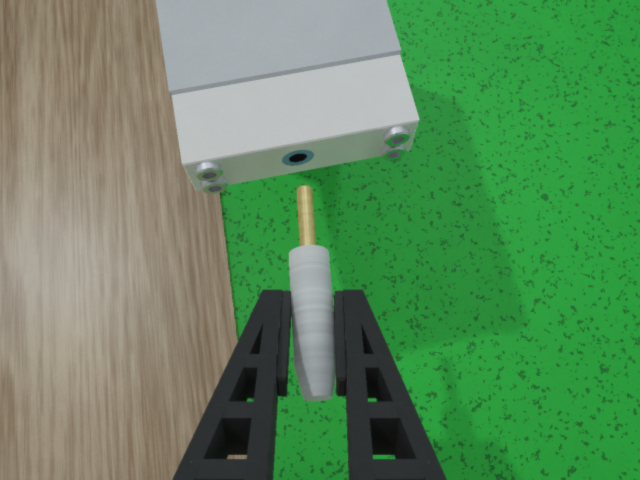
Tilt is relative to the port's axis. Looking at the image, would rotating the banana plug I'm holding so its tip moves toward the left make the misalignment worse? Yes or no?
No
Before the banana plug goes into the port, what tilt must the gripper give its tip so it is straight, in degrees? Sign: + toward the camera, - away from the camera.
+7.5°
